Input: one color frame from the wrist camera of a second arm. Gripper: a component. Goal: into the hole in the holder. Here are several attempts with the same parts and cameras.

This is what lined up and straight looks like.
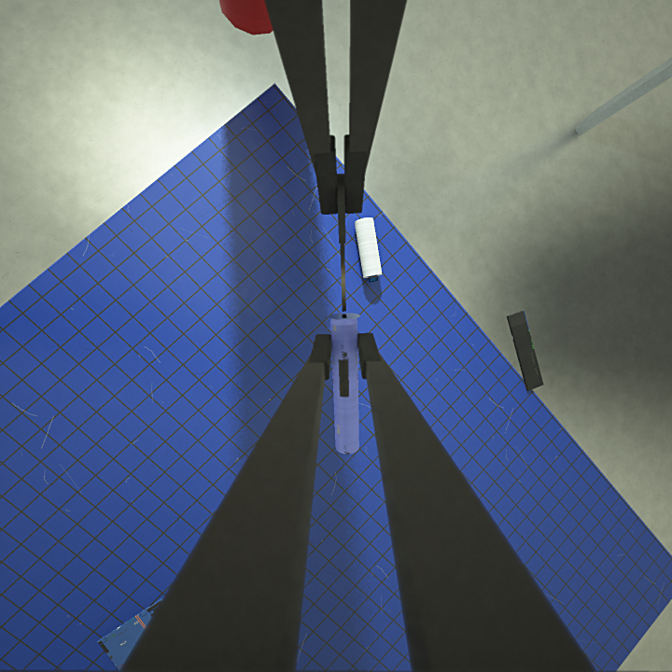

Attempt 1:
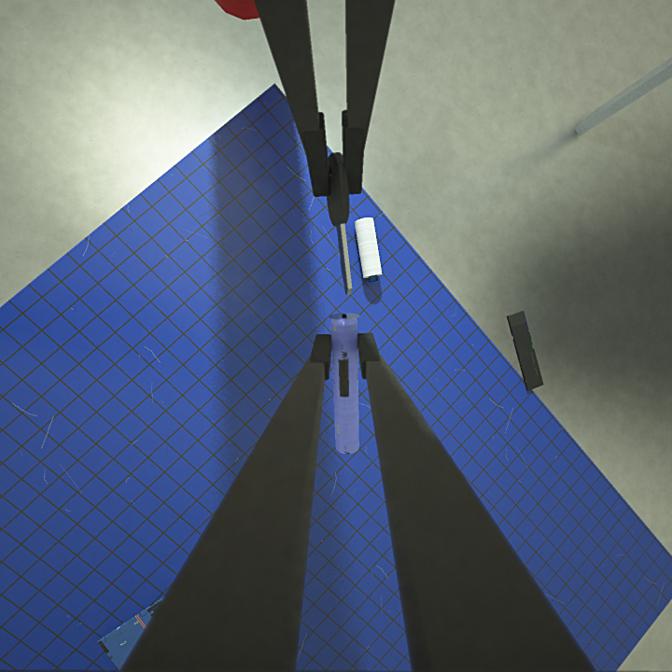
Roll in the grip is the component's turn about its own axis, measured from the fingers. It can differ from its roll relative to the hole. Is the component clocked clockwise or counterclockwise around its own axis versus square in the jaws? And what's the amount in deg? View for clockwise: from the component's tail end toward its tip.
14 degrees counterclockwise
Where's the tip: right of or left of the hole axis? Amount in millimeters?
2.1 mm right
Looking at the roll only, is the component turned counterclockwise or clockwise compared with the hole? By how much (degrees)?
14 degrees counterclockwise
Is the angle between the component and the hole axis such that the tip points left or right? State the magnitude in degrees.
5 degrees right
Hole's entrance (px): (344, 316)
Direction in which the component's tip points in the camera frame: [0.13, 0.96, 0.26]
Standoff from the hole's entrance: 10.3 mm

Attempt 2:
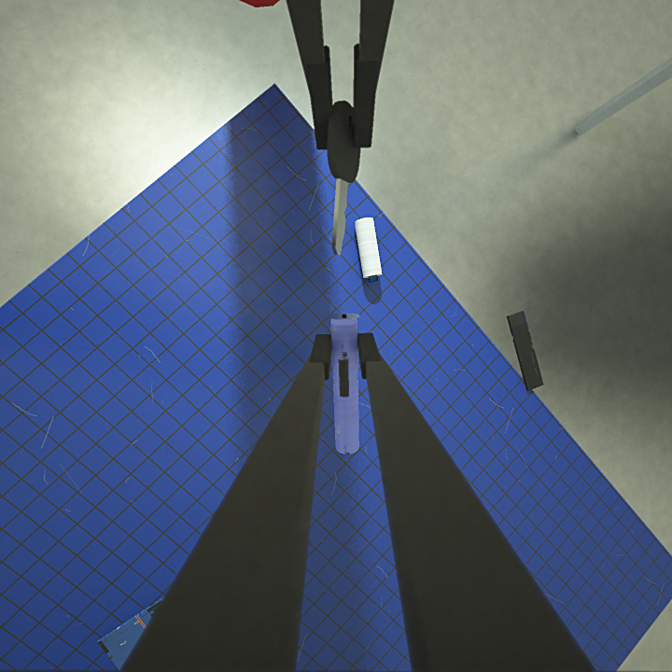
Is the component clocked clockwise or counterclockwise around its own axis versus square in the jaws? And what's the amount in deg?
23 degrees clockwise
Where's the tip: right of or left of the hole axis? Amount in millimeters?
2.4 mm left
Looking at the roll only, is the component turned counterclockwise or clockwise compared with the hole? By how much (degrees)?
24 degrees clockwise
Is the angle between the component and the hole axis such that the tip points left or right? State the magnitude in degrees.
6 degrees left
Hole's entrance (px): (344, 316)
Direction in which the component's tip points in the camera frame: [-0.08, 0.95, 0.30]
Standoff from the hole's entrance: 28.2 mm
